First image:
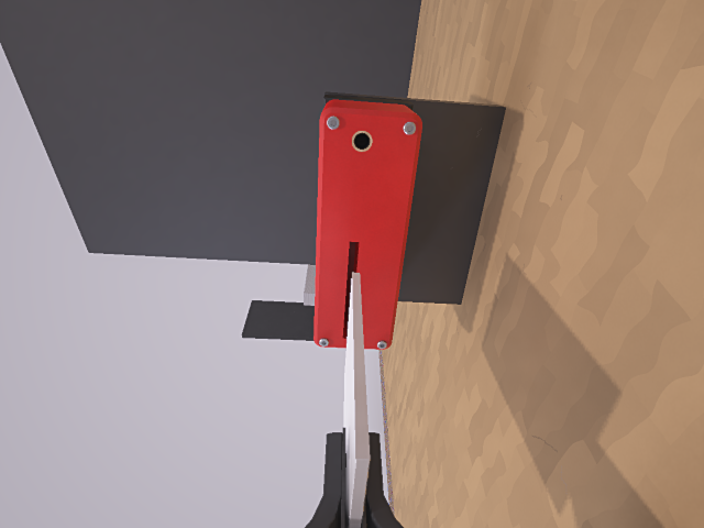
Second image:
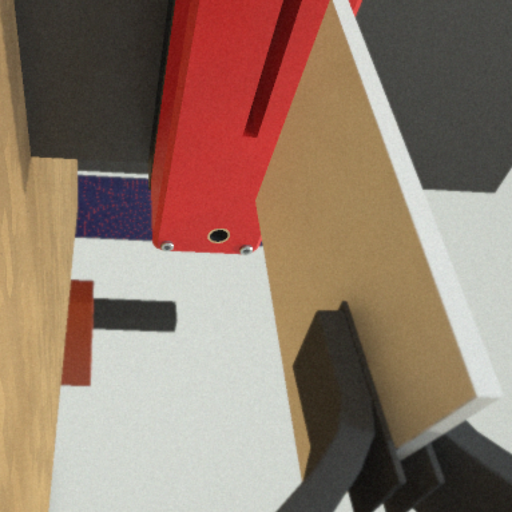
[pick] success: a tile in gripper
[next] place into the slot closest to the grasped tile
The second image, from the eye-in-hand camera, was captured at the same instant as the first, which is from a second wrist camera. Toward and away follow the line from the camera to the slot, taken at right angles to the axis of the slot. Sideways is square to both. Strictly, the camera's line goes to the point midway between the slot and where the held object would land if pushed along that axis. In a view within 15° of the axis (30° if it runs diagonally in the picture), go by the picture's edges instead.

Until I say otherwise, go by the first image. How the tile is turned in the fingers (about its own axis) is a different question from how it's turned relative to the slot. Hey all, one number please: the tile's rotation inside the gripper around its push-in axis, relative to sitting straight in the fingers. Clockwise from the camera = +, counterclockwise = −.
3.7°
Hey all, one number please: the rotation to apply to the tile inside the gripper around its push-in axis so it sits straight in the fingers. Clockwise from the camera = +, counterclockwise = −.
-3.7°
